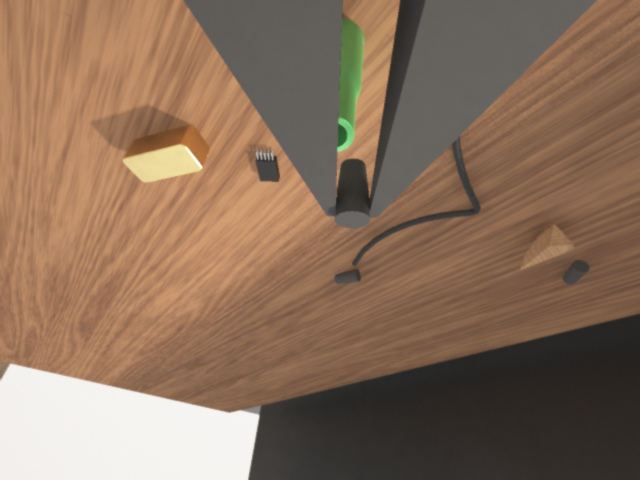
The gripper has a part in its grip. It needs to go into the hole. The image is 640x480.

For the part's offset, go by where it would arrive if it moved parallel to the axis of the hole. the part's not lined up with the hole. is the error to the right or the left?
to the right
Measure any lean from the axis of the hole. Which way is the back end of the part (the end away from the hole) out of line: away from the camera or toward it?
Away from the camera
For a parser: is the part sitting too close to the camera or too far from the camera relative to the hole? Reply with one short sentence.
It is too far from the camera.
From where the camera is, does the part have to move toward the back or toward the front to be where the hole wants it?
front
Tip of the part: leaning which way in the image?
Left
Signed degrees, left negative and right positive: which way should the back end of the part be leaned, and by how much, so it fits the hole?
-3°
